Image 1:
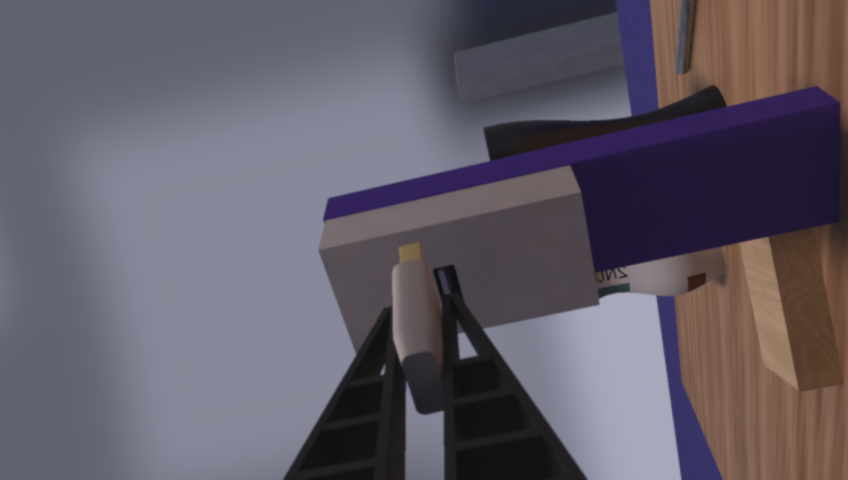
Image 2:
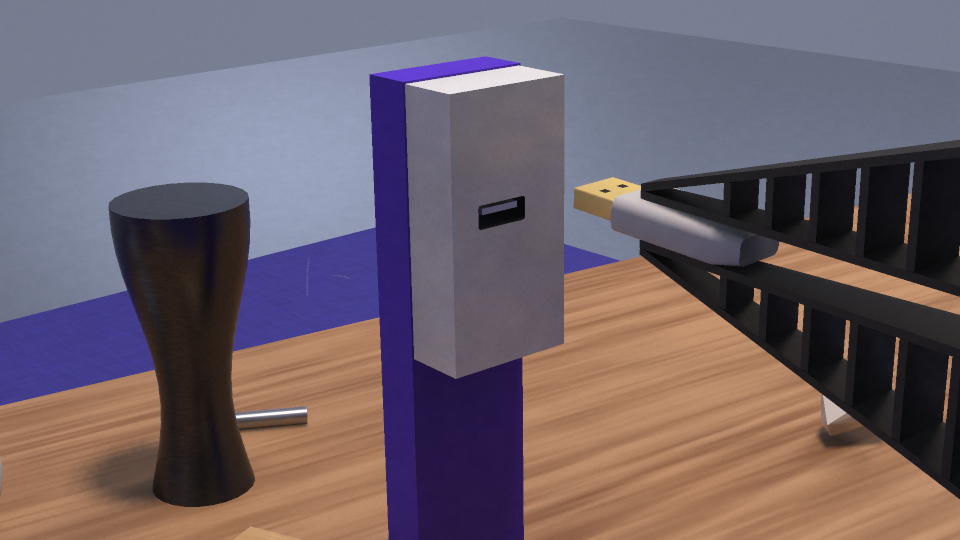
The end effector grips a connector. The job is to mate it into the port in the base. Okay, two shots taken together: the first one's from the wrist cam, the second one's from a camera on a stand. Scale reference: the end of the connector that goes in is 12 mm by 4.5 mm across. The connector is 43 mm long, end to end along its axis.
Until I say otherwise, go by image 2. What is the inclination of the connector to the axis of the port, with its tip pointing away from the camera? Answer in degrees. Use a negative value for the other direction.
-5

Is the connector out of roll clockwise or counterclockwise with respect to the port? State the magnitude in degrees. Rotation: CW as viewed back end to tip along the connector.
0°

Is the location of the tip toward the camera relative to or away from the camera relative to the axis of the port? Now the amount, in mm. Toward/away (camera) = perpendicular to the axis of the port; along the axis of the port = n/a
11.7 mm away

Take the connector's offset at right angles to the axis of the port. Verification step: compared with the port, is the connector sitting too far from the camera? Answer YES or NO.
YES

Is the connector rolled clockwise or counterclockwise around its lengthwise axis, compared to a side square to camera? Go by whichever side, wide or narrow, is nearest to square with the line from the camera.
counterclockwise
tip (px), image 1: (416, 268)
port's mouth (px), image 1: (449, 288)
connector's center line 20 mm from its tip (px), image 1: (420, 314)
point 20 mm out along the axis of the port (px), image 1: (452, 339)
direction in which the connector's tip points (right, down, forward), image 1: [-0.04, -0.41, 0.91]
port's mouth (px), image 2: (502, 212)
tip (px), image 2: (593, 192)
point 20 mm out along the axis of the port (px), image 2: (566, 233)
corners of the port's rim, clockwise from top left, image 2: (478, 206), (525, 195), (525, 219), (478, 230)
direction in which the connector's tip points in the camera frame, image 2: [-0.68, -0.28, 0.68]
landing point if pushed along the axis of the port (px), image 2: (553, 181)
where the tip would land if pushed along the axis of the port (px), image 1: (416, 240)

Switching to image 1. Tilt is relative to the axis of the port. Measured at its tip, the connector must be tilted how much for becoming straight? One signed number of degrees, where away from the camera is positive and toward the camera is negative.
-4°

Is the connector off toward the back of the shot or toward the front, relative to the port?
Toward the front

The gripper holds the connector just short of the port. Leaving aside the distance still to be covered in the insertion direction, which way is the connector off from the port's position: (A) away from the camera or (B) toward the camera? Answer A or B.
B
